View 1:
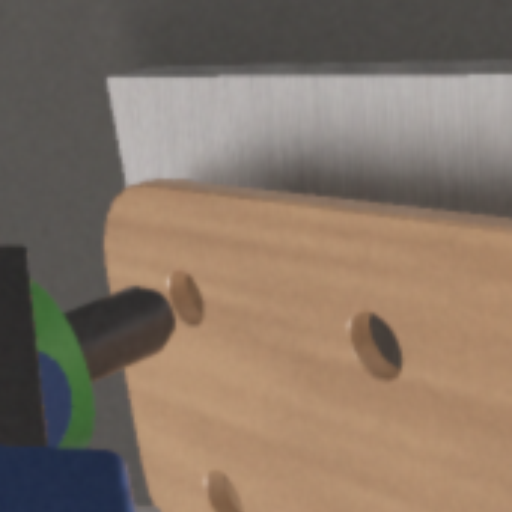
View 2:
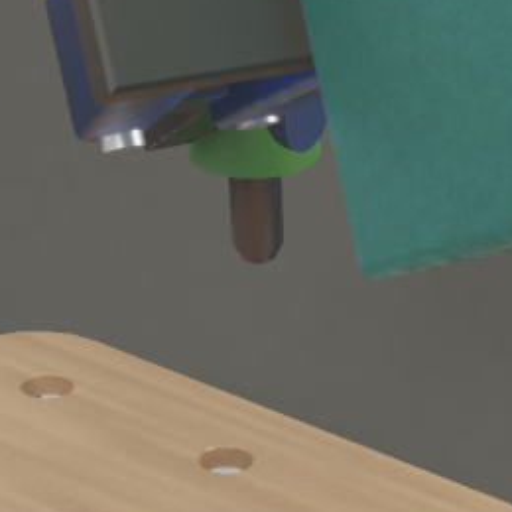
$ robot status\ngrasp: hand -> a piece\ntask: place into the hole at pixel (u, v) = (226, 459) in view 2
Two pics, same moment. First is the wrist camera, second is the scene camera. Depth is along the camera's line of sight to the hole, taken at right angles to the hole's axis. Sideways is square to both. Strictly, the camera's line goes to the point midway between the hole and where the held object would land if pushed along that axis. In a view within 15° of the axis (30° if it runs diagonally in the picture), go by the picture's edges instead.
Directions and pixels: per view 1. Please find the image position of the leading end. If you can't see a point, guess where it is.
(160, 312)
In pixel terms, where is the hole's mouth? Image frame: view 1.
(374, 345)
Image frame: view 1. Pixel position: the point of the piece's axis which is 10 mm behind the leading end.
(81, 346)
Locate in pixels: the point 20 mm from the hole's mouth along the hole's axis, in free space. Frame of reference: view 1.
(235, 404)
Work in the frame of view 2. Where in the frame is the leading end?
(258, 255)
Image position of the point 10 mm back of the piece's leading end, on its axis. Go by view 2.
(255, 184)
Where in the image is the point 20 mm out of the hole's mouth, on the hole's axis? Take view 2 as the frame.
(224, 322)
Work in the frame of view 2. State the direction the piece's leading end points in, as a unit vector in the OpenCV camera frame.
[-0.02, 0.84, 0.55]
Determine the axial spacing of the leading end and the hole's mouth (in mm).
25.0 mm
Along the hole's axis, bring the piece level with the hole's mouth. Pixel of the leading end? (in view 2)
(258, 424)
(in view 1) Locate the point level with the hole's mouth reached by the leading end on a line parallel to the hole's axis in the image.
(335, 248)
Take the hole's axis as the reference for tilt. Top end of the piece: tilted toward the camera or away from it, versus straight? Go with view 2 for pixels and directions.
Toward
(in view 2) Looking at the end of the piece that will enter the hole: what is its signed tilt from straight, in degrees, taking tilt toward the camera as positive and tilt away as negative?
-2°
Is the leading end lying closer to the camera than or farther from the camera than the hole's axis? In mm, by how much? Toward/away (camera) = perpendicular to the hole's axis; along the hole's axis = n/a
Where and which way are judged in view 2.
farther, 9.5 mm
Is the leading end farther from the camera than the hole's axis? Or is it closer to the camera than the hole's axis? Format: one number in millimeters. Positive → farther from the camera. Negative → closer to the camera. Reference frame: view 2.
9.5
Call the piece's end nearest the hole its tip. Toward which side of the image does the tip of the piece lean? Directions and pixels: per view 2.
Right
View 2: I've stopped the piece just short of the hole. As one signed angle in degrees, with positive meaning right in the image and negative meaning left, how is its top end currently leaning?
-2°
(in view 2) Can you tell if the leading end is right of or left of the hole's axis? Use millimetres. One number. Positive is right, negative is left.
4.4
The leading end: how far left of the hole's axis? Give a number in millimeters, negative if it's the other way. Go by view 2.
-4.4
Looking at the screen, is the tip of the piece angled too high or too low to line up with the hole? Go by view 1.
Too high
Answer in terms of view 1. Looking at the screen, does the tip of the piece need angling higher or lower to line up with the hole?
Lower
